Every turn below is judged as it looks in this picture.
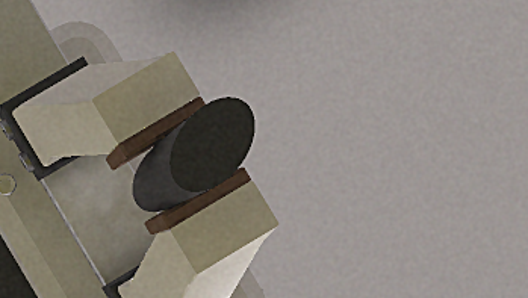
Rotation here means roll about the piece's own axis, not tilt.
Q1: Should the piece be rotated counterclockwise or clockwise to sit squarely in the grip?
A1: clockwise

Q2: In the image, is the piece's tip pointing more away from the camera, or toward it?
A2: toward
